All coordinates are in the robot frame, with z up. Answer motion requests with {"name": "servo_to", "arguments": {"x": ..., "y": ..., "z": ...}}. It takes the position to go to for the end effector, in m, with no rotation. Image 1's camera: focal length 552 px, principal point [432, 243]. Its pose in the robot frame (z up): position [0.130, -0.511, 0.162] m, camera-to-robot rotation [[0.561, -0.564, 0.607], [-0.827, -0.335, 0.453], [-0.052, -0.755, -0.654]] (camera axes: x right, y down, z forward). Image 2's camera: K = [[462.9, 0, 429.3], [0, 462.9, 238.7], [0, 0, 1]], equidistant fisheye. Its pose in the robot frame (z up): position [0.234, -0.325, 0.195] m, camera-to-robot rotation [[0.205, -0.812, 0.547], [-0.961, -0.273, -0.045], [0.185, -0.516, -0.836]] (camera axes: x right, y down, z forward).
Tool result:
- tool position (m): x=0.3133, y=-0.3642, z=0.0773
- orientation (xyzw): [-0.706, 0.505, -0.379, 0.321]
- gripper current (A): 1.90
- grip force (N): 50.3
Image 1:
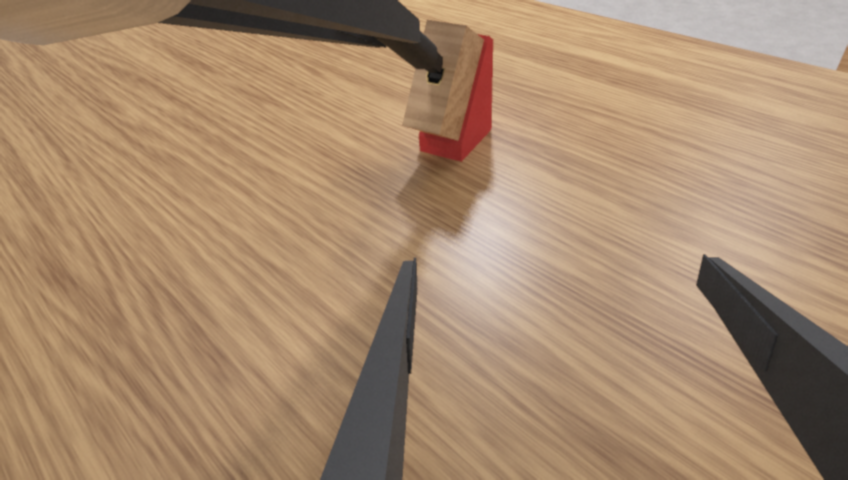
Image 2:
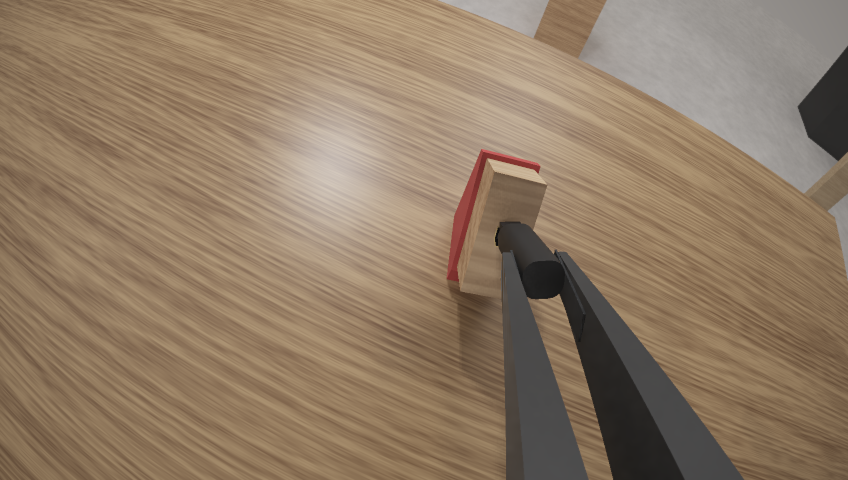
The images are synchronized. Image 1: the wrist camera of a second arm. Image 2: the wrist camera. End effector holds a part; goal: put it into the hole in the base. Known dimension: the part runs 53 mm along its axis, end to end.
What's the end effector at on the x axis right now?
0.3133
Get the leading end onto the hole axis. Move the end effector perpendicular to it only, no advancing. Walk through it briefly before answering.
Now at x=0.3133, y=-0.3642, z=0.0773
Move by x=-0.0025, y=-0.0001, z=-0.0035
x: 0.3133 - 0.0025 = 0.3108
y: -0.3642 - 0.0001 = -0.3643
z: 0.0773 - 0.0035 = 0.0738
So: {"name": "servo_to", "arguments": {"x": 0.3108, "y": -0.3643, "z": 0.0738}}
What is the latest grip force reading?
50.3 N
